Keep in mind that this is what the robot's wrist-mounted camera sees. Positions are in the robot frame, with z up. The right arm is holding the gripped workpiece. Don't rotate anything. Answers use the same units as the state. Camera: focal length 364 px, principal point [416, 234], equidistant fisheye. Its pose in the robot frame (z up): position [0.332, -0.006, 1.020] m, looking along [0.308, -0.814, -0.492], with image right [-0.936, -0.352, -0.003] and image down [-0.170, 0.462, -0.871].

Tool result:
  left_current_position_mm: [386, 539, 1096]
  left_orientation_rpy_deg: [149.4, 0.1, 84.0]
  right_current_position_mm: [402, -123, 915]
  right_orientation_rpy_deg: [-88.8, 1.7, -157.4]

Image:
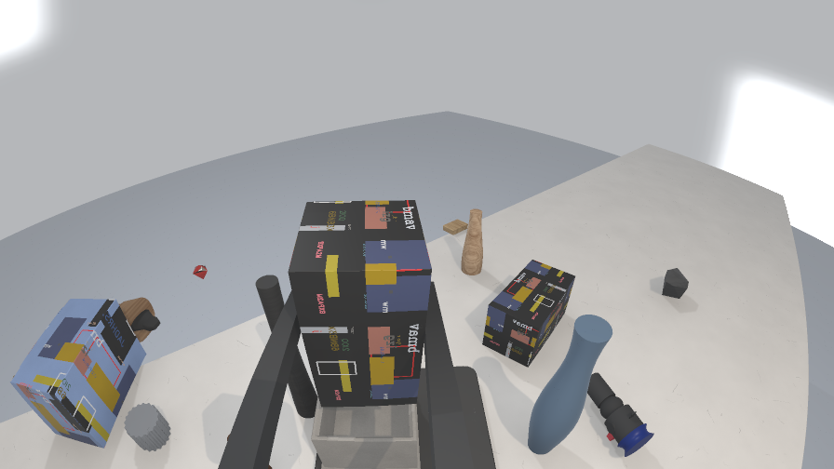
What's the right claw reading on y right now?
-123
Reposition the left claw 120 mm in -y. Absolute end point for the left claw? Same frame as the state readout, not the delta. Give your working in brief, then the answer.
Now at [386, 539, 1096]
Move by [0, -120, 0]
x: 386 + 0 = 386
y: 539 - 120 = 419
z: 1096 + 0 = 1096
Answer: [386, 419, 1096]
